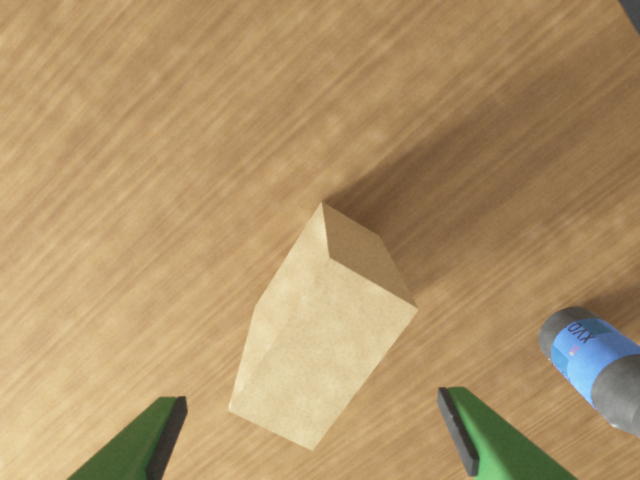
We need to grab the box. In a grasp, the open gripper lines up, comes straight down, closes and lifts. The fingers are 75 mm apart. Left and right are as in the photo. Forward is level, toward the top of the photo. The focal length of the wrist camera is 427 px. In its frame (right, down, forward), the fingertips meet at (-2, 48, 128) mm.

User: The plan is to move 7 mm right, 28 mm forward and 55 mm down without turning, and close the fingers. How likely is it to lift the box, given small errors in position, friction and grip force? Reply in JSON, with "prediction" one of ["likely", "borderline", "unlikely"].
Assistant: {"prediction": "unlikely"}

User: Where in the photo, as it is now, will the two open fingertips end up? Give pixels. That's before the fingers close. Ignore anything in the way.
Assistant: (235, 254) and (420, 248)

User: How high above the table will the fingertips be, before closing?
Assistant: 66 mm
